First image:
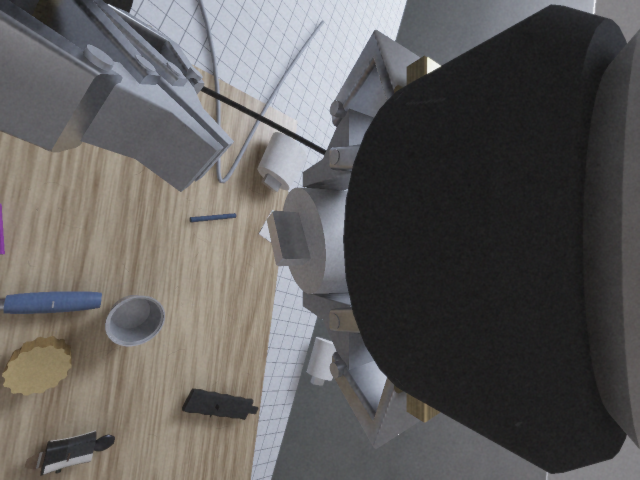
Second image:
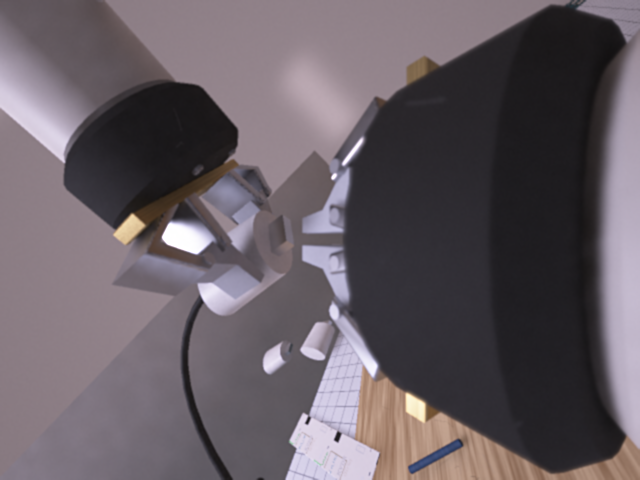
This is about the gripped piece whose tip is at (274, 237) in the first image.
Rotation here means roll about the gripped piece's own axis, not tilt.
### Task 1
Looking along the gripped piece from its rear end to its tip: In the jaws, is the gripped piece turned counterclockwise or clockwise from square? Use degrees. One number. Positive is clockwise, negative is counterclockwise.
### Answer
+28
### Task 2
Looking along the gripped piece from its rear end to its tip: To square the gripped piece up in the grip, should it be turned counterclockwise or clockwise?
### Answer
counterclockwise
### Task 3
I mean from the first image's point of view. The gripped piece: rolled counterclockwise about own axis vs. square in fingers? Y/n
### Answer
yes
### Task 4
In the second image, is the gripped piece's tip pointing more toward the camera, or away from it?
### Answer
toward
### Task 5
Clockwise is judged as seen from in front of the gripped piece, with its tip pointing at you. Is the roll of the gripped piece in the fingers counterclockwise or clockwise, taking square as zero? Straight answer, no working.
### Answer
counterclockwise
